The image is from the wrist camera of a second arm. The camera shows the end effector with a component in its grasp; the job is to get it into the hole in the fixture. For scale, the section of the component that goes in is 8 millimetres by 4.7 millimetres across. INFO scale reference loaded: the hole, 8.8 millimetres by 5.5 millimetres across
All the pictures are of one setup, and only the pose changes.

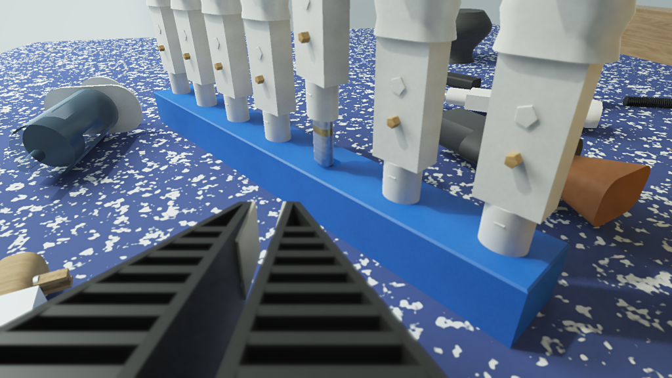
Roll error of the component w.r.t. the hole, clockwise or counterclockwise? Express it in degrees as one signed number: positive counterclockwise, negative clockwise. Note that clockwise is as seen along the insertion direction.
-8.1
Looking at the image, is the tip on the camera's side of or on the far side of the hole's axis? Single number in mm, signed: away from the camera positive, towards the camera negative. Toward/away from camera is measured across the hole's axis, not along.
-2.5

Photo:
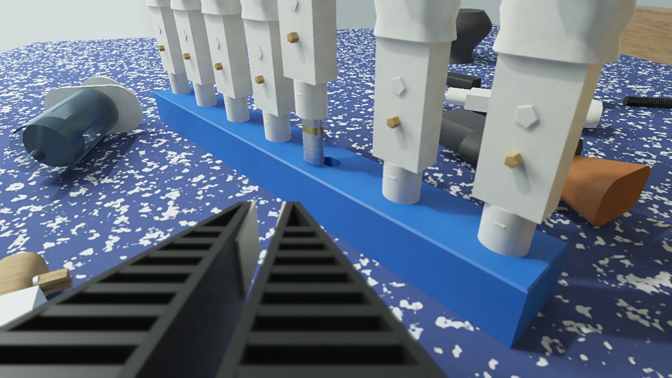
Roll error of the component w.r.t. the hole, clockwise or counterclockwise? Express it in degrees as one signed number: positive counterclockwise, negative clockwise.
-0.4
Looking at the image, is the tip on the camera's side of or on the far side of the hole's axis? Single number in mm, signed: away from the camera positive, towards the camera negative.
-0.5
